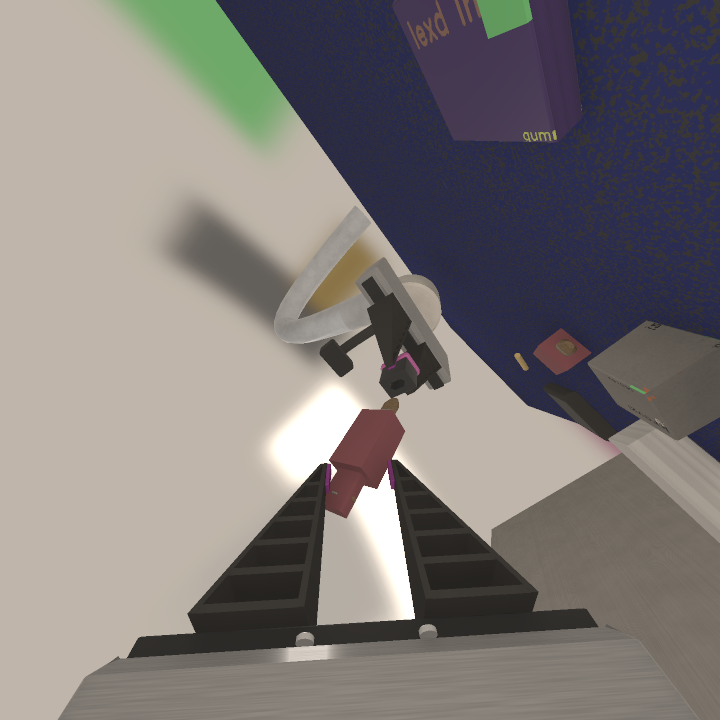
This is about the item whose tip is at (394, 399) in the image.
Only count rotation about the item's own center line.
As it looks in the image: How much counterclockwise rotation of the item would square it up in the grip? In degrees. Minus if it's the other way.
-31.4
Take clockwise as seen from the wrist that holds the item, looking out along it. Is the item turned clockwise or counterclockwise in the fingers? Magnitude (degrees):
31.4° counterclockwise
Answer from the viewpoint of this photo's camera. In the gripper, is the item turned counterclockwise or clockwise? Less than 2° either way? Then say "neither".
Counterclockwise
